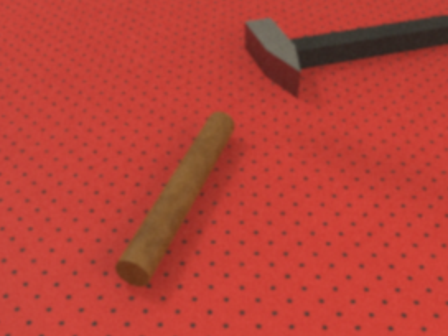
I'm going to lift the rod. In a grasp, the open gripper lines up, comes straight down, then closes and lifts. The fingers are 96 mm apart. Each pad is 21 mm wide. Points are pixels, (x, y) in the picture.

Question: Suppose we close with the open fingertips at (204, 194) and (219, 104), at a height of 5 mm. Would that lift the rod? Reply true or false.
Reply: false
